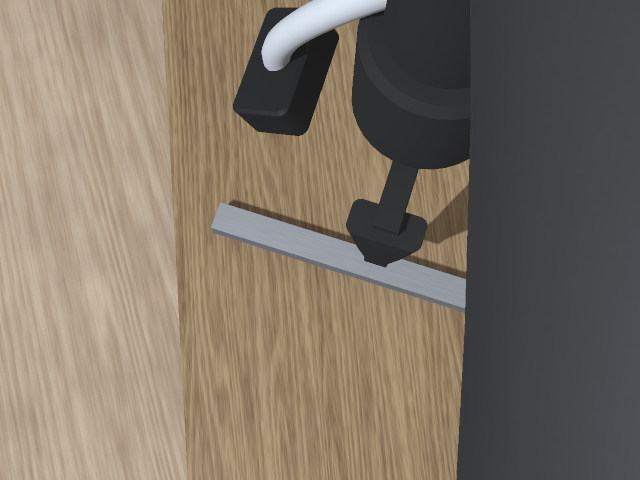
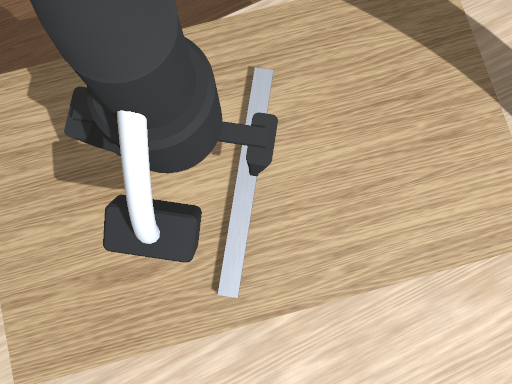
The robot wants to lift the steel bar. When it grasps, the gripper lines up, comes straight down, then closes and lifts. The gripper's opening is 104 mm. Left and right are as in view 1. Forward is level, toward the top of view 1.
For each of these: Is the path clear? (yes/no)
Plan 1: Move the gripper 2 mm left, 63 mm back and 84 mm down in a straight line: no
